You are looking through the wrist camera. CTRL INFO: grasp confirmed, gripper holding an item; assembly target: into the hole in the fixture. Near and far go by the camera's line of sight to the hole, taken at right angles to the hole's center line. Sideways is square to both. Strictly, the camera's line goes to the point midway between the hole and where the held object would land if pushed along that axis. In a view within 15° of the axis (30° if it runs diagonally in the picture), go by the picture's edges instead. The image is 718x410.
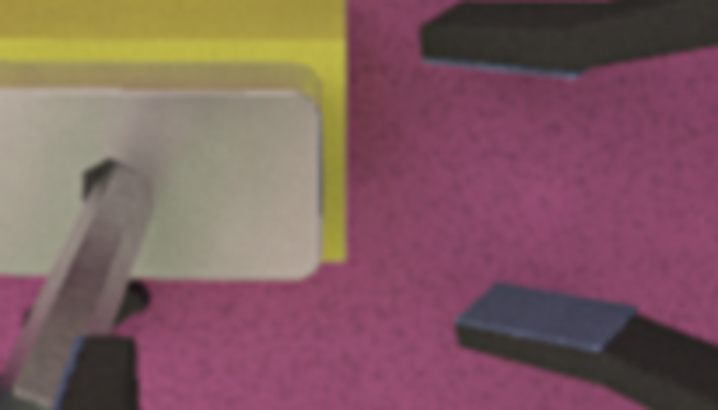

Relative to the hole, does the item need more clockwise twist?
Yes.
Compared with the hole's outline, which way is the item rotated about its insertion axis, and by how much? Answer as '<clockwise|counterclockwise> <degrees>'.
counterclockwise 11
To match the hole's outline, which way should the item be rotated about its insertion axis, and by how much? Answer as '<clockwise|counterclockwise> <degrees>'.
clockwise 11
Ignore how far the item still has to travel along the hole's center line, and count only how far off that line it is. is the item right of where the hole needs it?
yes
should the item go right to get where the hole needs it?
no
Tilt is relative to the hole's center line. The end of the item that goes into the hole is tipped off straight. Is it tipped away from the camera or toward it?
away
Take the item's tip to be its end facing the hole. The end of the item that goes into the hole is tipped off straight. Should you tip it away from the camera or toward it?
toward
